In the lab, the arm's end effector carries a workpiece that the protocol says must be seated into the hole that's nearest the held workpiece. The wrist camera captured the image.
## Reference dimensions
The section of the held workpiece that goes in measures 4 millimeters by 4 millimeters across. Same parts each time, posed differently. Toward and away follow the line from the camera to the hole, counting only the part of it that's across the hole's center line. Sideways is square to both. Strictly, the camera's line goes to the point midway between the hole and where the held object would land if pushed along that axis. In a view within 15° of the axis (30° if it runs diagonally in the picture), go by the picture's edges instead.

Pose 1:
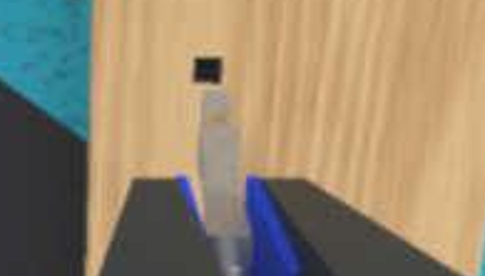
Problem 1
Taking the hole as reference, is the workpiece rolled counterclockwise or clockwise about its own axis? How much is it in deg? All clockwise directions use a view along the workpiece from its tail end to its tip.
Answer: 0°
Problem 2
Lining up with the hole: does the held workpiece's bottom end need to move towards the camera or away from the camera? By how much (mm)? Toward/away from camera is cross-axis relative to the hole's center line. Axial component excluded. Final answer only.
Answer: 0.1 mm towards
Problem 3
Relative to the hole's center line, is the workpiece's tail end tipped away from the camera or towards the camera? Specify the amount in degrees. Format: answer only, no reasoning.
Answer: 2° away
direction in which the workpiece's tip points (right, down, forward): [0.13, -0.41, 0.90]
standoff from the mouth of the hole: 11.7 mm

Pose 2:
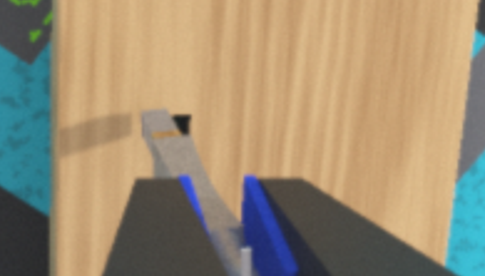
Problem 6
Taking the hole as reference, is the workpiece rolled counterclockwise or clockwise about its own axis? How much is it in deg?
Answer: 5° counterclockwise
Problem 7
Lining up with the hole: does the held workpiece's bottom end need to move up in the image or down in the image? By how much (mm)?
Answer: 2.3 mm down
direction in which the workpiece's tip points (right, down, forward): [-0.06, -0.31, 0.95]
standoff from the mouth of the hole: 2.1 mm

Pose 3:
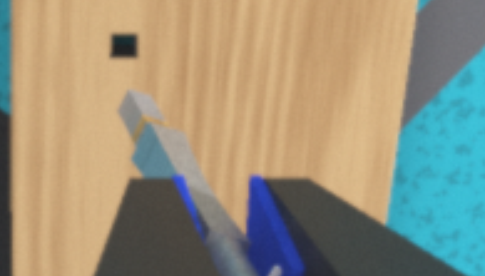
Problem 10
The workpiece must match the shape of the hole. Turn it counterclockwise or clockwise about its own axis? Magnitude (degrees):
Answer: 23° counterclockwise
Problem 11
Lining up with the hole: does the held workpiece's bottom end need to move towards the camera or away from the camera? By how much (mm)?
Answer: 1.2 mm towards
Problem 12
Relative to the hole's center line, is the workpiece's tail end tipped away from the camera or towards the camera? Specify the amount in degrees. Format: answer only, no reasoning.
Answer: 2° away
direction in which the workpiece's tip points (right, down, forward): [-0.14, -0.39, 0.91]
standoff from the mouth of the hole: 18.9 mm

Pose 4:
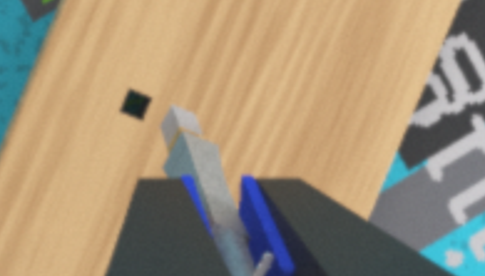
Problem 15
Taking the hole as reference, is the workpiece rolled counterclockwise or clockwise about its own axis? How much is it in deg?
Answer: 1° clockwise
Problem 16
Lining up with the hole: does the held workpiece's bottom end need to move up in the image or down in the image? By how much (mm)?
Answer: 0.7 mm down
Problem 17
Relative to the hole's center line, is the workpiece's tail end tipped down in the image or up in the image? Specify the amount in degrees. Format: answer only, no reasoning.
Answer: 15° down
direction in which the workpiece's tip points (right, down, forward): [0.01, -0.32, 0.95]
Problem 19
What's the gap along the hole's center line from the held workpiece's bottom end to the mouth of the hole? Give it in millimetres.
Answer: Can't tell exactly from nearly end-on: about 21 to 43 mm. A look from the side would settle it.

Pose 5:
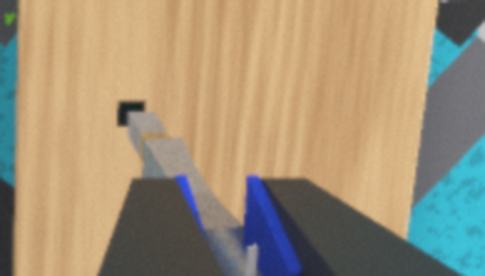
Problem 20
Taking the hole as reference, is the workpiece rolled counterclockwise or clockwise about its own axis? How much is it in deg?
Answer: 1° counterclockwise
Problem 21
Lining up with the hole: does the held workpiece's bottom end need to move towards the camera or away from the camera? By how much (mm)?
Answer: 2.9 mm away
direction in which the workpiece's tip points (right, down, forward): [-0.11, -0.30, 0.95]
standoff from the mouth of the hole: 12.0 mm

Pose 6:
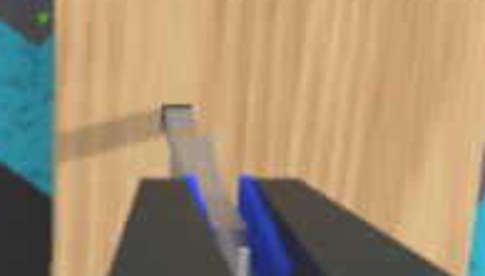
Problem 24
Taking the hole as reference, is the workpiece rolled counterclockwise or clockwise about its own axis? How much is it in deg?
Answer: 0°
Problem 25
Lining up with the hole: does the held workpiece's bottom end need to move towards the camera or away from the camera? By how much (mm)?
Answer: 0.0 mm
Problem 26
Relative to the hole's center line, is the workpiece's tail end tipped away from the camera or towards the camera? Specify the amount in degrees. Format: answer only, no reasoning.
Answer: 0°
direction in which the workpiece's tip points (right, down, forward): [0.01, -0.32, 0.95]
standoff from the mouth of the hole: 0.6 mm

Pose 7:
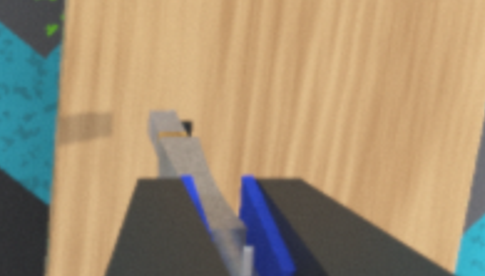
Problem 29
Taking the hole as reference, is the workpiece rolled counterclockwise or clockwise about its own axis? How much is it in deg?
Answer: 3° counterclockwise
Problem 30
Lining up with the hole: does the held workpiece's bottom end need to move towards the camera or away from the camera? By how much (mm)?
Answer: 4.5 mm away
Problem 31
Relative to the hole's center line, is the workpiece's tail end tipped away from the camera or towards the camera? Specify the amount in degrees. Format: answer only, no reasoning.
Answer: 1° away
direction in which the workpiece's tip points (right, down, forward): [-0.04, -0.31, 0.95]
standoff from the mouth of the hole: 4.1 mm

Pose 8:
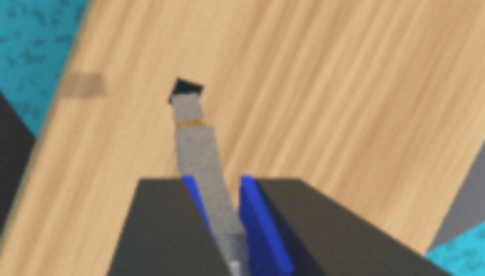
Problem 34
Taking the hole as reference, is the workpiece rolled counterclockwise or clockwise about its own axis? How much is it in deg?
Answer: 26° counterclockwise
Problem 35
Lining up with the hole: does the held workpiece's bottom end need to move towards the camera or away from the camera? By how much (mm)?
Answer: 0.9 mm away
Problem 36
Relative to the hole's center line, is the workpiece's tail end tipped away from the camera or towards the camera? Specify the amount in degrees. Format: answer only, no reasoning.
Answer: 2° away
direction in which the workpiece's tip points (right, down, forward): [0.04, -0.38, 0.92]
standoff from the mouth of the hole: 6.0 mm
